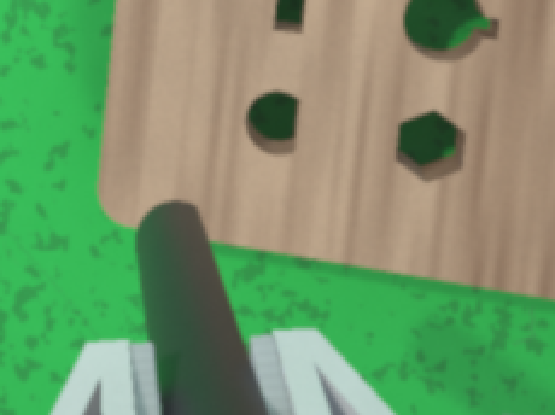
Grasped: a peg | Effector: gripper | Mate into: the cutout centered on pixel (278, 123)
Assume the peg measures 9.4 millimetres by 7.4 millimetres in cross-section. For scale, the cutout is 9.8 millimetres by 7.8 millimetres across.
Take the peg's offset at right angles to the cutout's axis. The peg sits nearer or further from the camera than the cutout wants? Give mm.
Further, 3 mm.

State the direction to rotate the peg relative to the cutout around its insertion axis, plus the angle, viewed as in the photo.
clockwise, 10°

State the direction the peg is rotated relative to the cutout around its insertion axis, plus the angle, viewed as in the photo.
counterclockwise, 10°

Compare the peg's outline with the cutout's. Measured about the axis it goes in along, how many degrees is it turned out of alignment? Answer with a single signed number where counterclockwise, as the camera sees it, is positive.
+10 degrees

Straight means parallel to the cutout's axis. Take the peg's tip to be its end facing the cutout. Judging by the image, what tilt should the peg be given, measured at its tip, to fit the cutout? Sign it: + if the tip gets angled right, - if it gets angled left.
9°

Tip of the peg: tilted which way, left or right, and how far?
9° to the left

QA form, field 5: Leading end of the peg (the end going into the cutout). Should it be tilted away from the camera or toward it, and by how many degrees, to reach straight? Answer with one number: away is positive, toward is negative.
-6°

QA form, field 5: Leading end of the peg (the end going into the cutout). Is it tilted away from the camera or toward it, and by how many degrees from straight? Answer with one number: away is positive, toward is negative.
6°

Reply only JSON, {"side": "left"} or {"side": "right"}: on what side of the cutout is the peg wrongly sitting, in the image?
{"side": "left"}

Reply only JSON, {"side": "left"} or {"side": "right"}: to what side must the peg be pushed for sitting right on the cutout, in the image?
{"side": "right"}
